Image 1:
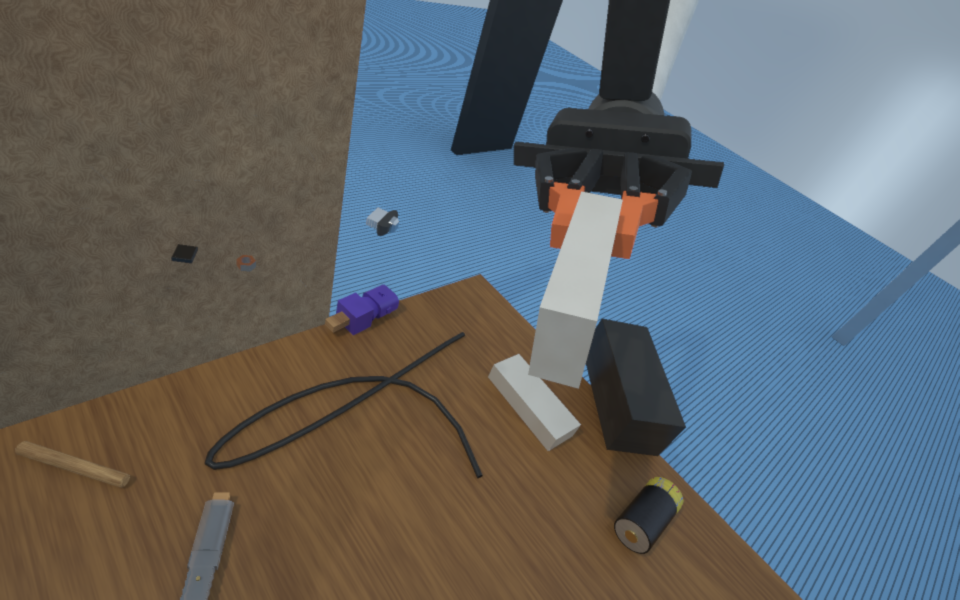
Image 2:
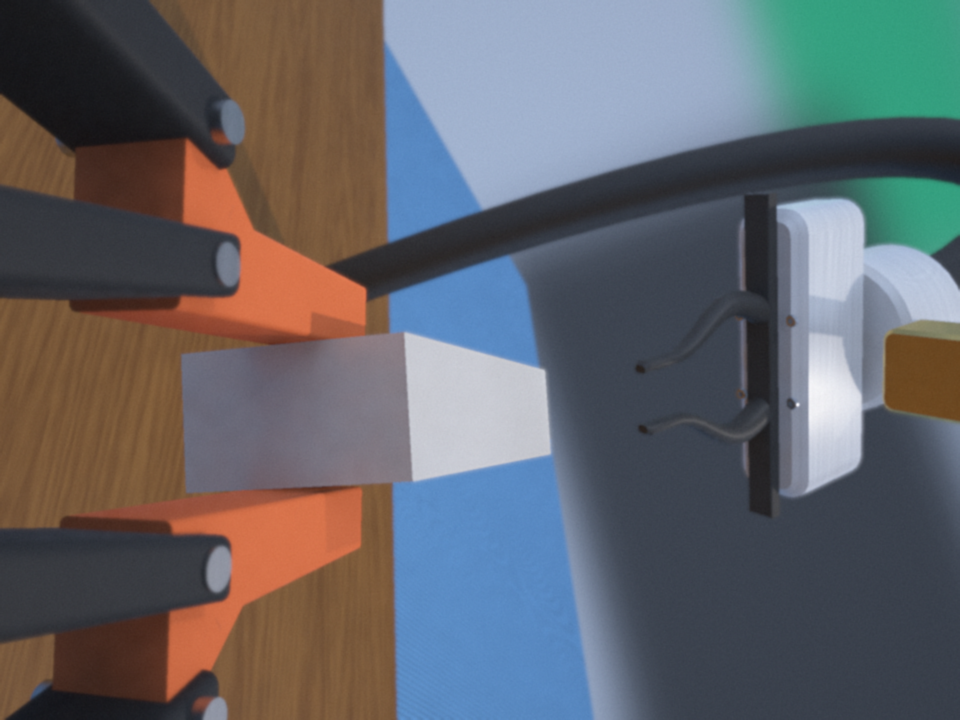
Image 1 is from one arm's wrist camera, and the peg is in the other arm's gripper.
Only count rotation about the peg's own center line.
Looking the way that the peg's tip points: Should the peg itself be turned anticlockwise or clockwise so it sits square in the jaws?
clockwise
